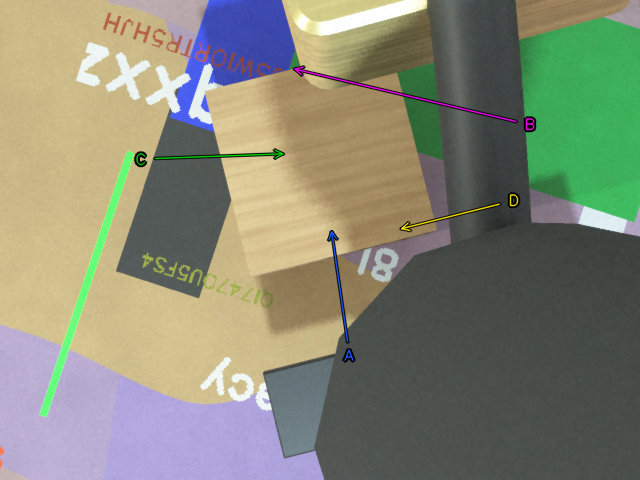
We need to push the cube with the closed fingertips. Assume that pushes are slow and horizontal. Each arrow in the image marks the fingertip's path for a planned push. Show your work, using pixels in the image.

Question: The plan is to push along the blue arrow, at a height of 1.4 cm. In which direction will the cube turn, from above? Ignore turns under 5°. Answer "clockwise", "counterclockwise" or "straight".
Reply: Center of mass: [320, 169]
Path: [347, 342] to [331, 231]
Looking along the push, its line passes 0.1 cm right of the center of mass.
That leaves almost no lever to turn it.
Answer: straight
